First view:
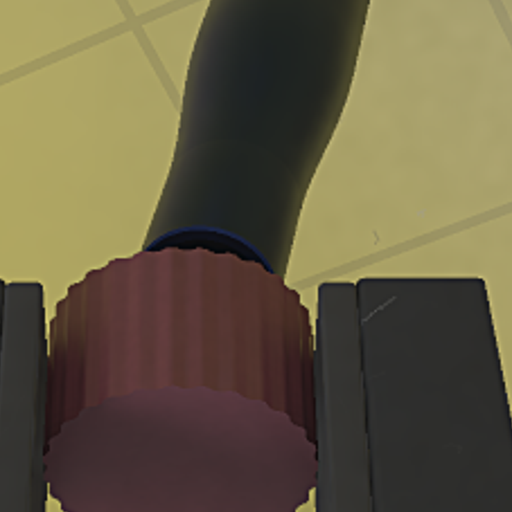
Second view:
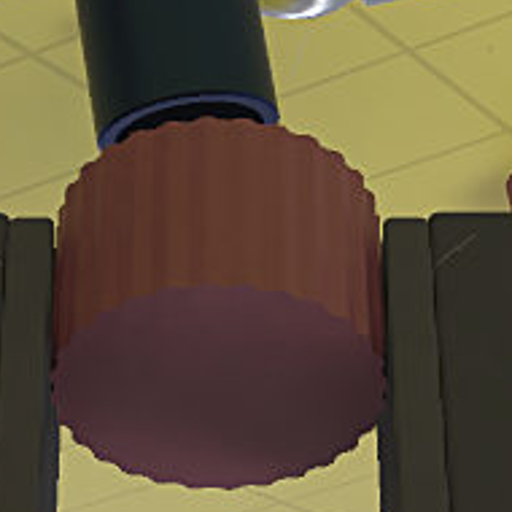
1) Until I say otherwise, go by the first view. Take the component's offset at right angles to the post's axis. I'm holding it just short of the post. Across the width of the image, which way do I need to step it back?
To the right.
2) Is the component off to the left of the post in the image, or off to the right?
It's off to the left.
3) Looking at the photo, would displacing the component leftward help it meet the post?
No
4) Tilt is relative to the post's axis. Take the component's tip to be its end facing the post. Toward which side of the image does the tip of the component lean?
Left
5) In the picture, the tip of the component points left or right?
left
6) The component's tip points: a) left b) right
a
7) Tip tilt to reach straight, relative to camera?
17° away from the camera.
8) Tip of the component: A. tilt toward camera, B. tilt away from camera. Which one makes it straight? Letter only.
B
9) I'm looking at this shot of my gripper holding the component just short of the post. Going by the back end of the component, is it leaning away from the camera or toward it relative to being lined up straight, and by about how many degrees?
Away from the camera, 17°
